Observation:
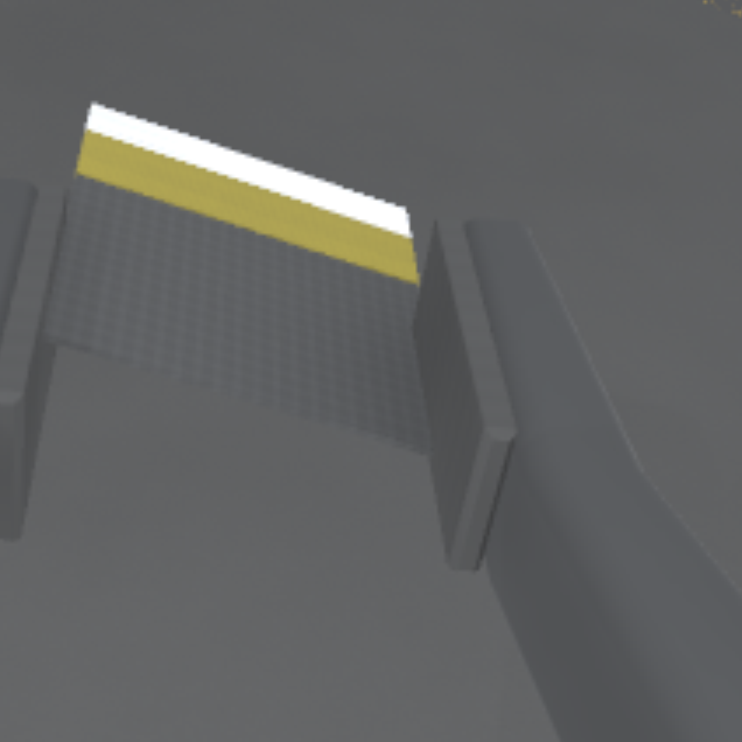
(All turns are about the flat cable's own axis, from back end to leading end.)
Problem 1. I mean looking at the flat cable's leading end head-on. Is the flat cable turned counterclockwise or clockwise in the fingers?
counterclockwise
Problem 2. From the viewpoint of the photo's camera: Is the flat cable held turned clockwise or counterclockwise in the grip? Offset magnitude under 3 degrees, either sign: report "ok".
clockwise
